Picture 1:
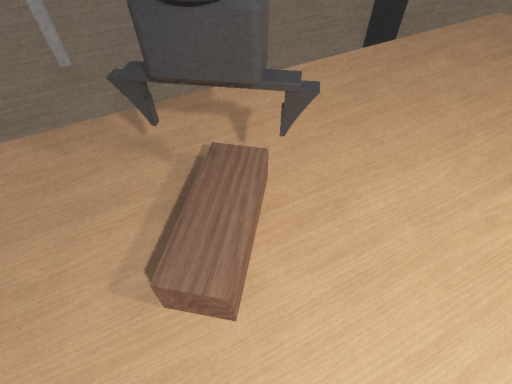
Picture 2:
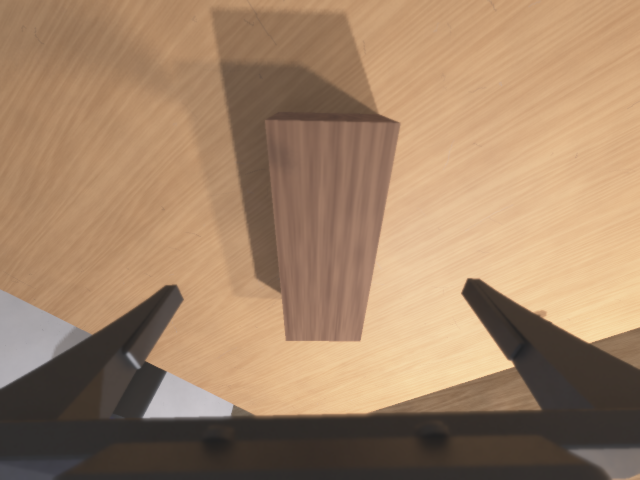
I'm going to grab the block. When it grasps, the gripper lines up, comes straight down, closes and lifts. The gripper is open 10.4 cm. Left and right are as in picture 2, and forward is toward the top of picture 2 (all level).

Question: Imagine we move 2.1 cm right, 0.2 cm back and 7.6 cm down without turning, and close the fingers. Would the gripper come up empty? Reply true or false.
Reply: false

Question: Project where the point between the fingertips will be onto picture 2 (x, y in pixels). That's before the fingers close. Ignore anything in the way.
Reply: [353, 206]

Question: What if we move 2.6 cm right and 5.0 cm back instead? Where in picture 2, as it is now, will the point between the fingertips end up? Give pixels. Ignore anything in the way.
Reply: [376, 364]

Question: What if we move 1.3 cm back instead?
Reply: [321, 311]
